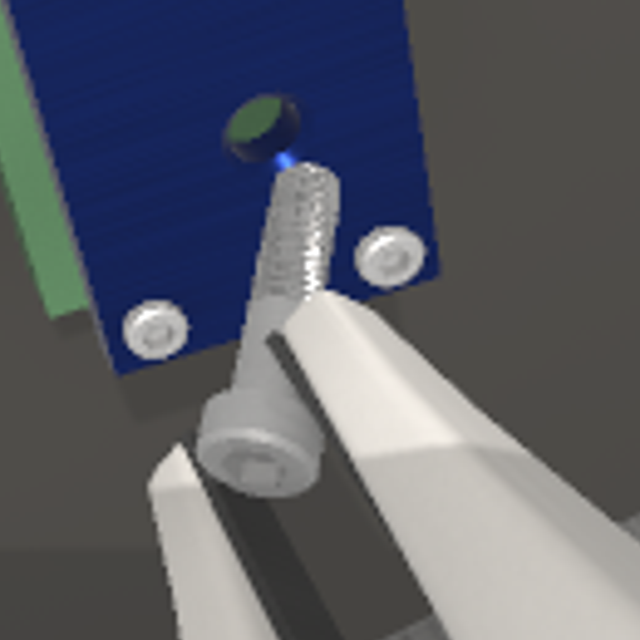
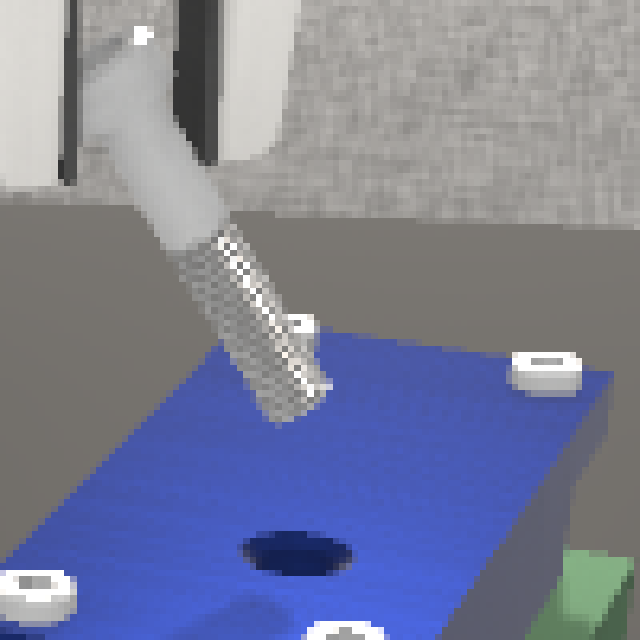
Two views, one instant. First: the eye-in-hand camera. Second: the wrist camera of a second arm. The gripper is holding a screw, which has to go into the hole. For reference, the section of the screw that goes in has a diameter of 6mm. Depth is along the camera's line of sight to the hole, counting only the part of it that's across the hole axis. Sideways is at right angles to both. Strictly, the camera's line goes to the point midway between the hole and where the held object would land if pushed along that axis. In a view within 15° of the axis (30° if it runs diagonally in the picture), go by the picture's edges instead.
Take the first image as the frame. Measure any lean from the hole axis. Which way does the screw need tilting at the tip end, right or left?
Left

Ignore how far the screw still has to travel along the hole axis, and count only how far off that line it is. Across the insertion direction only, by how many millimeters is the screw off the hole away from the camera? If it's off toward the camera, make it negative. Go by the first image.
-1.4 mm

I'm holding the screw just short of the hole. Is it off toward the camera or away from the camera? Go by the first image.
It's off toward the camera.
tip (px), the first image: [308, 184]
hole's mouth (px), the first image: [268, 134]
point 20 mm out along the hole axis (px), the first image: [355, 228]
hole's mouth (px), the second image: [297, 553]
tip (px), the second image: [299, 404]
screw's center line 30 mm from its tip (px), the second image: [112, 87]
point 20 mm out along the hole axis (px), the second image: [314, 321]
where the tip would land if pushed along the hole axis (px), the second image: [288, 547]
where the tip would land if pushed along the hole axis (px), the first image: [257, 129]

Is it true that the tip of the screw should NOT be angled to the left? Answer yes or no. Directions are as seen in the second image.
no

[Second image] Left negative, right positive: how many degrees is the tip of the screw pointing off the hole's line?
33°

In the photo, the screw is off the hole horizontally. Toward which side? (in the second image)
The left side

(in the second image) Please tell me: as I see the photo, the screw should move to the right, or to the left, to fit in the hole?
To the right
